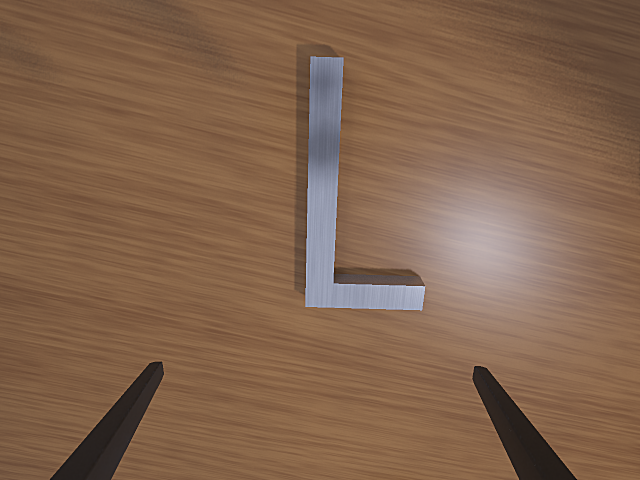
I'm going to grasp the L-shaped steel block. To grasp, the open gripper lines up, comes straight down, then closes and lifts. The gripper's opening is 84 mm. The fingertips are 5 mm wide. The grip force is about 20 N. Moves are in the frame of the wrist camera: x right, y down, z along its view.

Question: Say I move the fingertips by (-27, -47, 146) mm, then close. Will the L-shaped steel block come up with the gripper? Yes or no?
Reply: Yes

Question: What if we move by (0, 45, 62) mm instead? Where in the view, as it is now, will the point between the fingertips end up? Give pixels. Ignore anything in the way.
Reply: (318, 431)

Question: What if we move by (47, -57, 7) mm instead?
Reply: (481, 164)

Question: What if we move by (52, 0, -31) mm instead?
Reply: (585, 421)

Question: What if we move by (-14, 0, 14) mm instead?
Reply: (271, 355)
